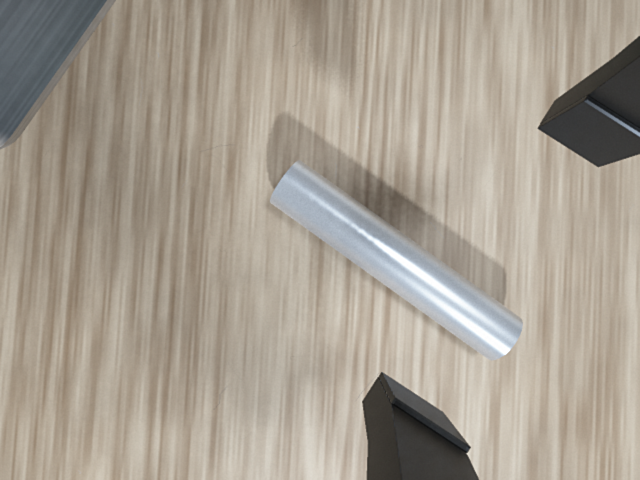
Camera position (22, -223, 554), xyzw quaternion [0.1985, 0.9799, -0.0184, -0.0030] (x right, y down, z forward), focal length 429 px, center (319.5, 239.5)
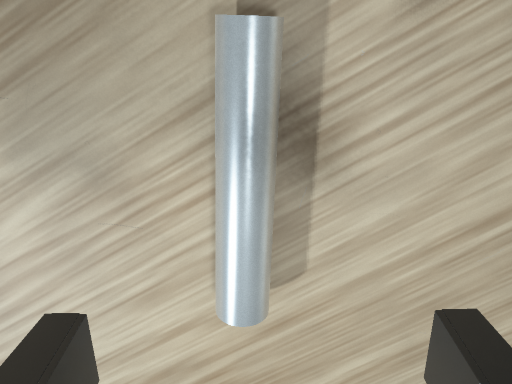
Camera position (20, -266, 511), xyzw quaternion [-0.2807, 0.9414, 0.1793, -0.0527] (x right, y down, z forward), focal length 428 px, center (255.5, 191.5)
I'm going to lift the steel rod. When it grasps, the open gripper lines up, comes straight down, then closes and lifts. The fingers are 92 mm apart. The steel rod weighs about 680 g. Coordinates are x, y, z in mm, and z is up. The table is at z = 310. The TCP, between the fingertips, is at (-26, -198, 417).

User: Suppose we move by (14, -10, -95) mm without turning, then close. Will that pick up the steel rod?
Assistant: Yes

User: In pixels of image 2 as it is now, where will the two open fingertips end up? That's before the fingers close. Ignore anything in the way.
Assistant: (147, 176) and (344, 174)

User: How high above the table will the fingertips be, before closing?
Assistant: 13 mm
